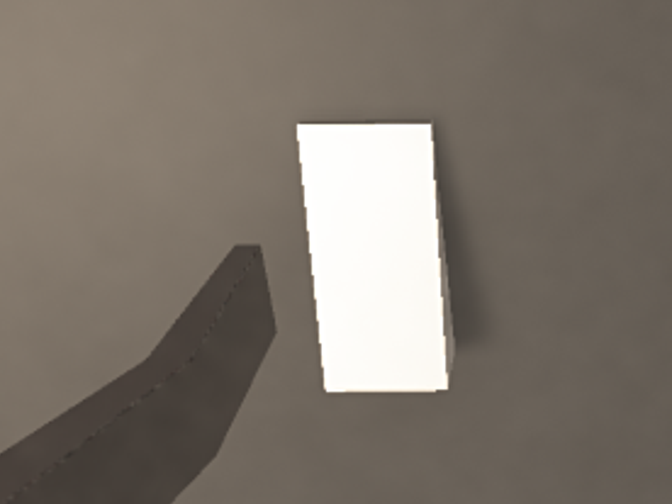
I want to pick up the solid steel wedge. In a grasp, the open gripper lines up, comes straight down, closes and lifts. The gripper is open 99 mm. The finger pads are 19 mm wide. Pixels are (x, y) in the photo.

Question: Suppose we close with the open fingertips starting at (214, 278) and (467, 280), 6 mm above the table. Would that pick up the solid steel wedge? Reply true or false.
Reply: true
